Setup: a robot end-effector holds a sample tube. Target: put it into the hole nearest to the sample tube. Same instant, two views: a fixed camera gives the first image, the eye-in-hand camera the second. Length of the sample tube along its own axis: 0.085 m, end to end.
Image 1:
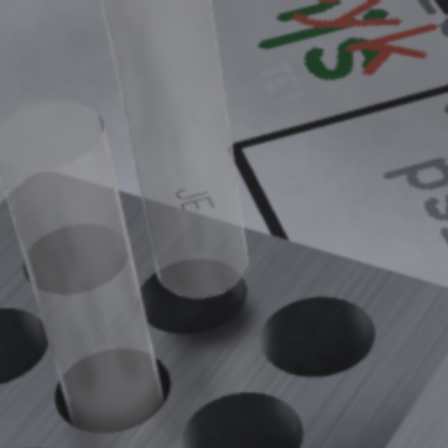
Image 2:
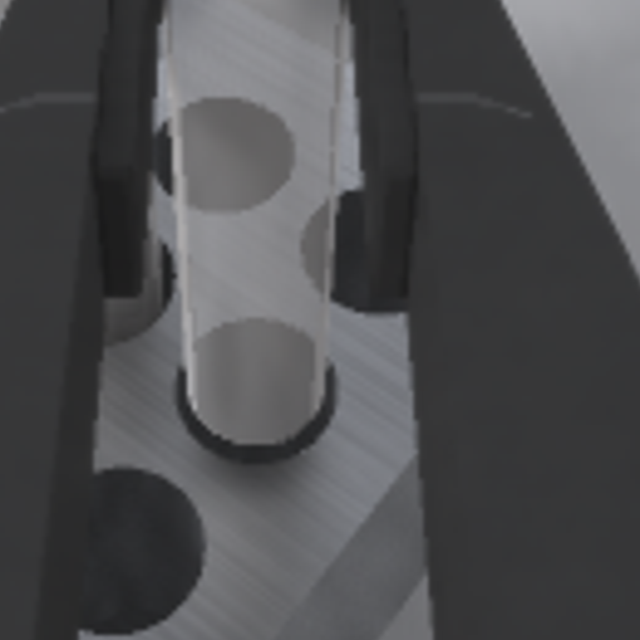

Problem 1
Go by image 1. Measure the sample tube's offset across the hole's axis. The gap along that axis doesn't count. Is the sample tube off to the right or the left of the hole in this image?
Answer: The right
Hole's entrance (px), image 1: x=191, y=295
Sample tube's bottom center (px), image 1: x=203, y=270
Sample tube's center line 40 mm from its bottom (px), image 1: x=165, y=51
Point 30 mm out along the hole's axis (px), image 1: x=163, y=142
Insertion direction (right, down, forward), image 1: [0.10, 0.67, 0.73]
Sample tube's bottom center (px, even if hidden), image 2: x=255, y=387
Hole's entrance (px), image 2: x=256, y=388
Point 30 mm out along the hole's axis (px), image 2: x=256, y=233
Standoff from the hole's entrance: 4.9 mm
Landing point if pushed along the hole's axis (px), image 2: x=255, y=409
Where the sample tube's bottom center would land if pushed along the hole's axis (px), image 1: x=207, y=293
